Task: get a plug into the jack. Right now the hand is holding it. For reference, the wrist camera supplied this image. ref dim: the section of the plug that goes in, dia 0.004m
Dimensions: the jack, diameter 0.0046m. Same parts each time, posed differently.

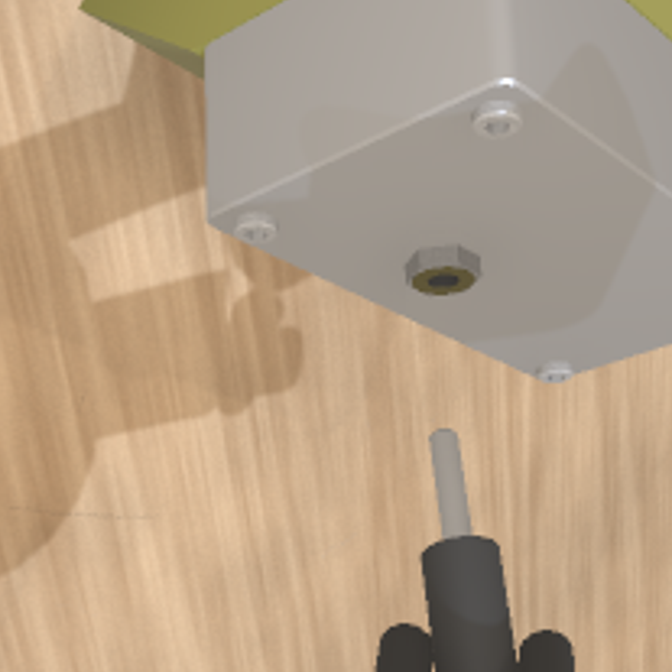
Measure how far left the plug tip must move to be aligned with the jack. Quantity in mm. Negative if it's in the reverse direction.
-1.3
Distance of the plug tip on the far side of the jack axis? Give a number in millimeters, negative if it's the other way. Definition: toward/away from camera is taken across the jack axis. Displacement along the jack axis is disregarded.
-0.9
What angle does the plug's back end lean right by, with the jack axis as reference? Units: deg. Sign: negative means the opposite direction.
4
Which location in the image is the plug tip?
(443, 433)
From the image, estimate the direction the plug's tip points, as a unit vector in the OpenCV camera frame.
[-0.11, -0.88, 0.47]

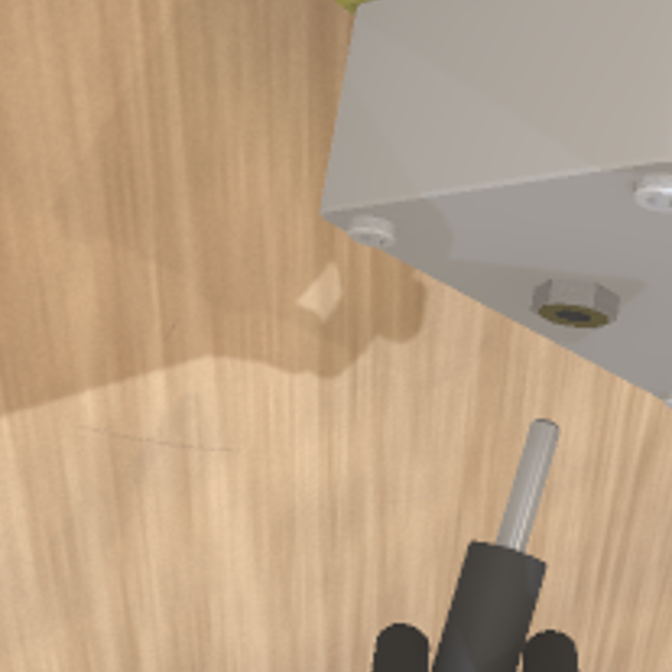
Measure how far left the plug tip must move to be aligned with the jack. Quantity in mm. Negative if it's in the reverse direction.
-1.3
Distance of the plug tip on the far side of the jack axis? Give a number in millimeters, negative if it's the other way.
8.7
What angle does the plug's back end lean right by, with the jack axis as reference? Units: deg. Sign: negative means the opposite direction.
-8
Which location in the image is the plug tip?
(547, 422)
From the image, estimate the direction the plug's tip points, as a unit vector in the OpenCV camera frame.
[0.29, -0.94, 0.18]

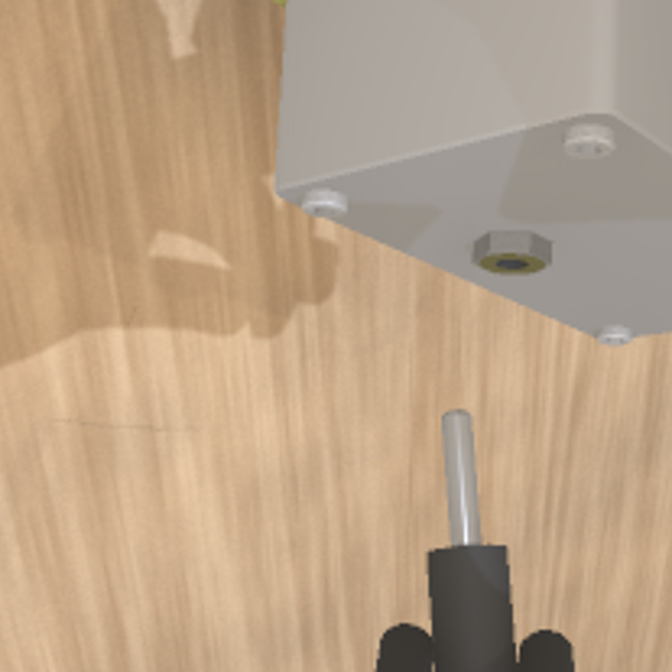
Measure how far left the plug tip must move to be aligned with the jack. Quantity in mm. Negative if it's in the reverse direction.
-6.6
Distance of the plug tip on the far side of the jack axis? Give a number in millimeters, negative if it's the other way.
-7.6
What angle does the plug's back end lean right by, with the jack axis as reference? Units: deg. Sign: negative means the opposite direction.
7
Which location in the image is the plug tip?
(456, 412)
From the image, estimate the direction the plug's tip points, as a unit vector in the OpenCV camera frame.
[-0.07, -0.98, 0.17]

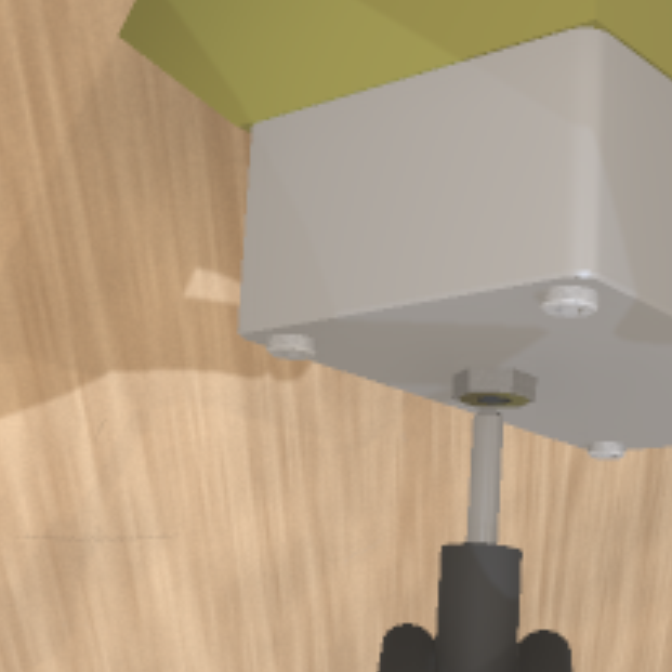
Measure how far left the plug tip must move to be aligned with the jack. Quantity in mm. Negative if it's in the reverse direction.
-0.6
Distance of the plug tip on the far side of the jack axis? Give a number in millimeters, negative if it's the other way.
2.3
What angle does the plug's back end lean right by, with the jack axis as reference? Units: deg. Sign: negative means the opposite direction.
-1
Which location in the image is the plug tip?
(488, 413)
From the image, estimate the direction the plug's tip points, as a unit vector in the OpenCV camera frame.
[0.06, -0.98, 0.21]

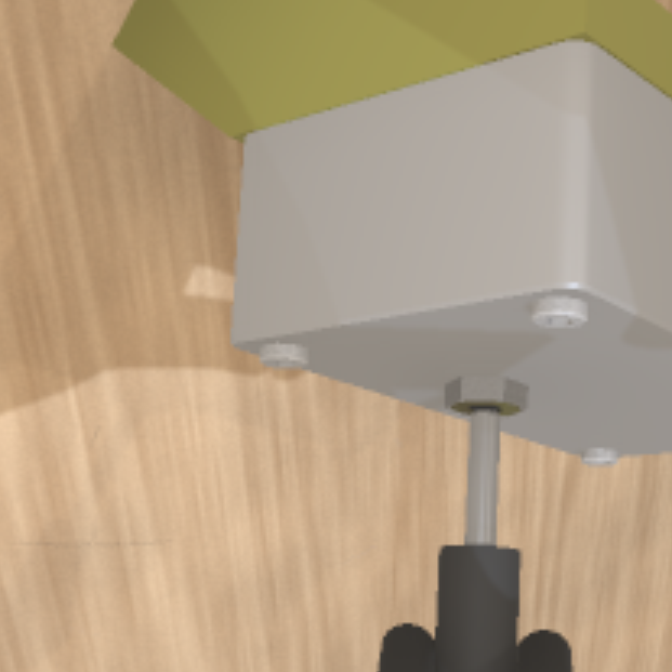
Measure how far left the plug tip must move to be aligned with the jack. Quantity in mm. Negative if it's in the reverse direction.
0.0
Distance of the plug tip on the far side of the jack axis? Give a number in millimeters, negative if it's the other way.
0.0
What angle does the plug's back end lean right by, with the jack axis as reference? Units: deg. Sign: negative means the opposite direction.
0
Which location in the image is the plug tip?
(485, 411)
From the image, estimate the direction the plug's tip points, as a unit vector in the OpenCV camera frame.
[0.05, -0.98, 0.17]

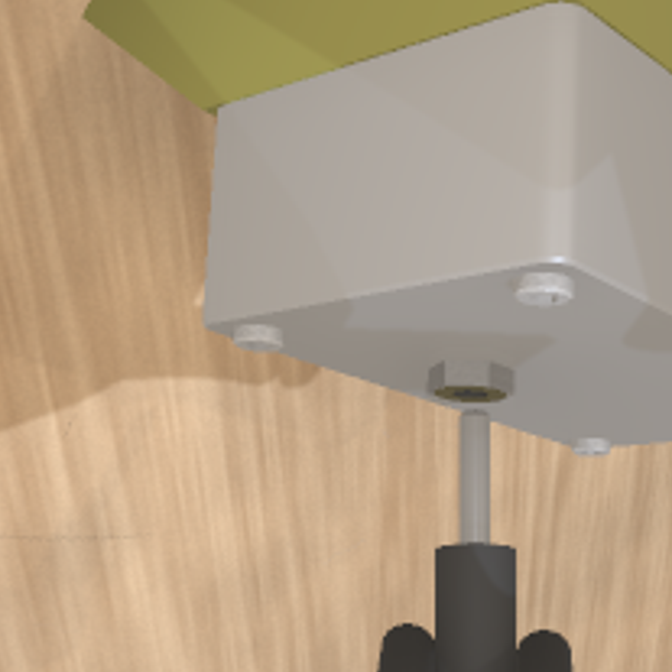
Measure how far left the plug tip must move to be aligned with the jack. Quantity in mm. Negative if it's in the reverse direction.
0.7
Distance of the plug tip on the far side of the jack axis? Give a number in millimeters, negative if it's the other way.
8.8
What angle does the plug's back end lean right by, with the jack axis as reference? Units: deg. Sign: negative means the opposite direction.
2
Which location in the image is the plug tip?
(474, 412)
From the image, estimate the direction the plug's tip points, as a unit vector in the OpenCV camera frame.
[0.01, -0.98, 0.20]

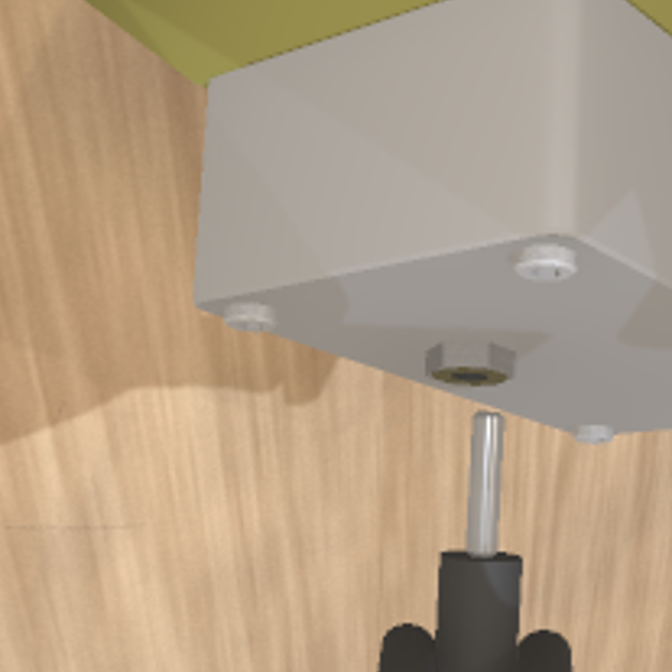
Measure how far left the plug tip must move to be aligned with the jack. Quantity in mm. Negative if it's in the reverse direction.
2.5
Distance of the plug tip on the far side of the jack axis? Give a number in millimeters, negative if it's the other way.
5.7
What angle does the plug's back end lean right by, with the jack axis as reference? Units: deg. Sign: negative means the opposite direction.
-1
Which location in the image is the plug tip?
(488, 412)
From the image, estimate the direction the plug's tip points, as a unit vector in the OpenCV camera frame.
[0.05, -1.00, -0.08]

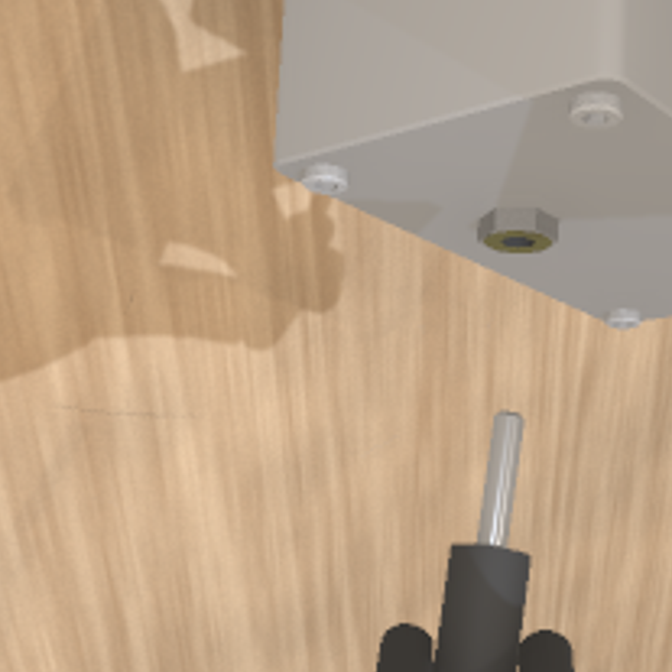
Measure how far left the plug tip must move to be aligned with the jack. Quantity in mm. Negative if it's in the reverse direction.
-0.2
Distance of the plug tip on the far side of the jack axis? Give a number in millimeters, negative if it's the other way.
-2.2
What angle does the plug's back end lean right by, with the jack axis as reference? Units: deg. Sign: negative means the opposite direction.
-6
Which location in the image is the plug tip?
(509, 413)
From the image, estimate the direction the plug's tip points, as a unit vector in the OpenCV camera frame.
[0.15, -0.98, 0.17]
